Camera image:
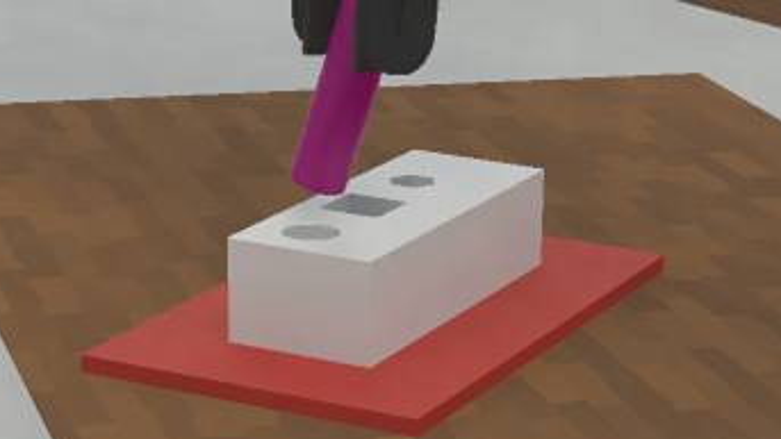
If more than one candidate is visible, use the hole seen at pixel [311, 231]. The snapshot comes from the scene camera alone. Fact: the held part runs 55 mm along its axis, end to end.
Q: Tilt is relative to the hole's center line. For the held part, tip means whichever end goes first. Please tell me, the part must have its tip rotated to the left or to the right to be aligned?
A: To the right.
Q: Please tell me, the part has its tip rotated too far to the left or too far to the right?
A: Too far to the left.
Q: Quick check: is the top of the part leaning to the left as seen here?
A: No.
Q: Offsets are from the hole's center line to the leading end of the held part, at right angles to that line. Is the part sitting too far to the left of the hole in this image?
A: No
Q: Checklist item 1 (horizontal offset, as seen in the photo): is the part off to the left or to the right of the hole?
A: Right
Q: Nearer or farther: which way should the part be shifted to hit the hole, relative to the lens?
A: Nearer
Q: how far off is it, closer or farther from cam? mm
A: farther, 15.1 mm
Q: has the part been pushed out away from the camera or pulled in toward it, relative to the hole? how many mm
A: pushed out away from the camera, 15.1 mm
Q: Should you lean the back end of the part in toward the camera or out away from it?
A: away
